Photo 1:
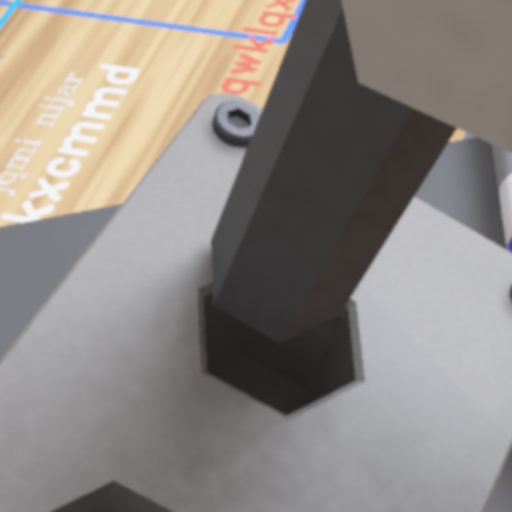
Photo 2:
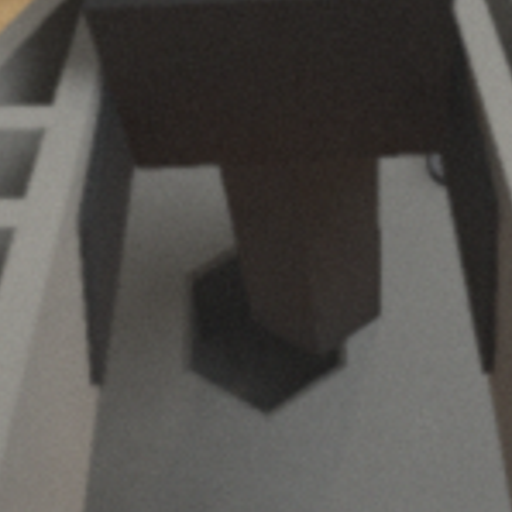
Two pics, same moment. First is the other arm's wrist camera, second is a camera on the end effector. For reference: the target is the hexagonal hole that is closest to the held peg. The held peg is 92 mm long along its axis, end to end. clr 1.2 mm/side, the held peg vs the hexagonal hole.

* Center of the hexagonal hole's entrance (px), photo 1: (282, 335)
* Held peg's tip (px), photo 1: (275, 277)
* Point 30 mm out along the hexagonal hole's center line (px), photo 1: (353, 181)
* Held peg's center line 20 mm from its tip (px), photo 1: (322, 186)
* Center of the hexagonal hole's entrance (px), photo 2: (264, 319)
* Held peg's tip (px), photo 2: (316, 280)
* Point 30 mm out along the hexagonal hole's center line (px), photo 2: (257, 213)
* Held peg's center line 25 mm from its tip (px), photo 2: (307, 201)
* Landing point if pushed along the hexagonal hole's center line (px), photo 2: (316, 282)
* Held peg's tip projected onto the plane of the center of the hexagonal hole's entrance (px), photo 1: (274, 280)
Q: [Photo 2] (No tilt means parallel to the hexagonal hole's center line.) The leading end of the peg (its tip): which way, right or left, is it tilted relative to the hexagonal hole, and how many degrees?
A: Right, 3°
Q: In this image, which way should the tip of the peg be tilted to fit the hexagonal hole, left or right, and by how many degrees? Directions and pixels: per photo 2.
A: Left, 3 degrees
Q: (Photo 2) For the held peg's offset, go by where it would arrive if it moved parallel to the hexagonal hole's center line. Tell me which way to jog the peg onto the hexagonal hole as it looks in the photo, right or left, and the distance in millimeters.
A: Left, 6 millimeters
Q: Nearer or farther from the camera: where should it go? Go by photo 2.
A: nearer
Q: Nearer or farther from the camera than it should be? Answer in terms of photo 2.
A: farther
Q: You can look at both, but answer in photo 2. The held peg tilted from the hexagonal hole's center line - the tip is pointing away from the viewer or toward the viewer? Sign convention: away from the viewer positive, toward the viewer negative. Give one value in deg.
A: 2
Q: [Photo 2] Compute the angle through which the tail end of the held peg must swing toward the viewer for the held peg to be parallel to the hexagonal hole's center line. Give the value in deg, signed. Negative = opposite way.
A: -2
